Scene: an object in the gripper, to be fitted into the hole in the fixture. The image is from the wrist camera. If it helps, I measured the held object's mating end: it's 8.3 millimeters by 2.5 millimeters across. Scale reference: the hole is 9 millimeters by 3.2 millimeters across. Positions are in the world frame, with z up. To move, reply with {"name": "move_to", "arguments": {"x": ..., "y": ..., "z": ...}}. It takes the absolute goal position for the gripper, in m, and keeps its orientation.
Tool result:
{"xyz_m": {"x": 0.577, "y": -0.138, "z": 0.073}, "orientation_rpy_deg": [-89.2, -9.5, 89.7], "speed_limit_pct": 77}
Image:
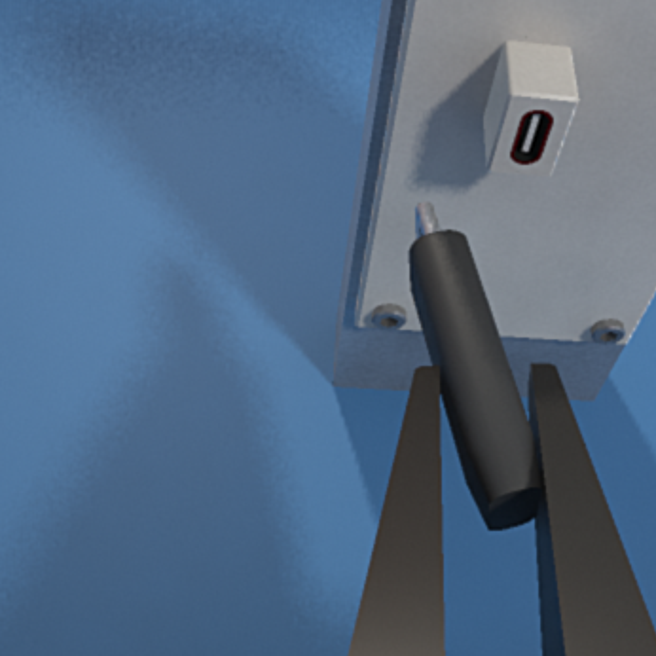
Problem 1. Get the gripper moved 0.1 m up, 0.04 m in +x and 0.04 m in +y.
{"name": "move_to", "arguments": {"x": 0.617, "y": -0.098, "z": 0.173}}
